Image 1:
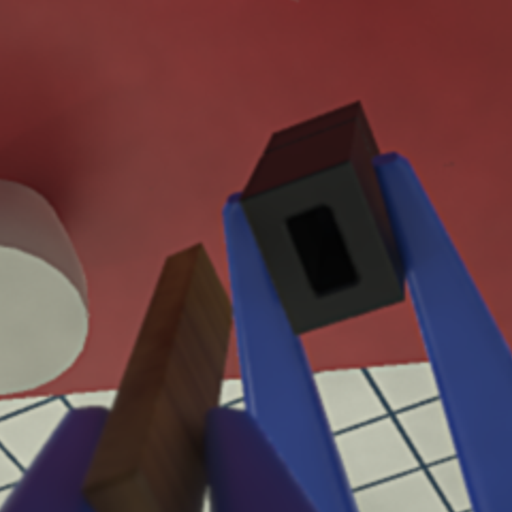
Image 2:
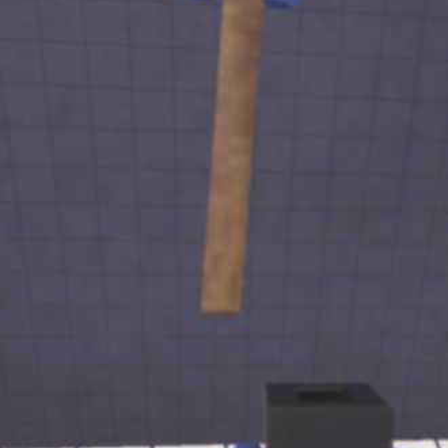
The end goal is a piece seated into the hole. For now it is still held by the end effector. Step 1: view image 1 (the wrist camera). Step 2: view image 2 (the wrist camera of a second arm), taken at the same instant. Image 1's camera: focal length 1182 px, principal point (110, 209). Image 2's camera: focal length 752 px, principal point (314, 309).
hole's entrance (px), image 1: (321, 250)
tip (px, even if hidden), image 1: (200, 282)
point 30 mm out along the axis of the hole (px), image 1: (308, 313)
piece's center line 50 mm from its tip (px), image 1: (165, 420)
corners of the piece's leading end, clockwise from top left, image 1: (169, 257), (200, 243), (231, 307), (200, 320)
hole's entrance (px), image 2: (323, 393)
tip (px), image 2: (220, 311)
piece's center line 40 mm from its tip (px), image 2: (238, 62)
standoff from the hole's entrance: 12.9 mm
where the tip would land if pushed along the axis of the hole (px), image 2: (219, 389)
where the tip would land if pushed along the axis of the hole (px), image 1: (212, 258)
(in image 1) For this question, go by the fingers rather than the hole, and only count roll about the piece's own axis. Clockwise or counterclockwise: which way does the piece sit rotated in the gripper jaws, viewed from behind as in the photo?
Counterclockwise
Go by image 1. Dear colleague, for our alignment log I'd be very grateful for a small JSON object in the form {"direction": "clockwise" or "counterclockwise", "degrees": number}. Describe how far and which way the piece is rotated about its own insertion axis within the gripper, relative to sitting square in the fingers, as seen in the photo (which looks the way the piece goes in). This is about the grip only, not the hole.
{"direction": "counterclockwise", "degrees": 26}
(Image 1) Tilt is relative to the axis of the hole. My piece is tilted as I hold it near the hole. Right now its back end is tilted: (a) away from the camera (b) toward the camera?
b
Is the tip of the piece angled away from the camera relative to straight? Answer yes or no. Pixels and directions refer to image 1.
yes
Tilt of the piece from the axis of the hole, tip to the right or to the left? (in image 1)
left
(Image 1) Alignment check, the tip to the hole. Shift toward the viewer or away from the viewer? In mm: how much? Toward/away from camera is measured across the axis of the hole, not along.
toward, 7.3 mm
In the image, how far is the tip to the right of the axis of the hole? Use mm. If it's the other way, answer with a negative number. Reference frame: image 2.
-16.8
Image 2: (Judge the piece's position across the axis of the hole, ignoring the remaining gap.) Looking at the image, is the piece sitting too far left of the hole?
Yes
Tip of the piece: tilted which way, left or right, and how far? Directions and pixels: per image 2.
4° to the left
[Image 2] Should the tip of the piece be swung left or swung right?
It should be swung right.
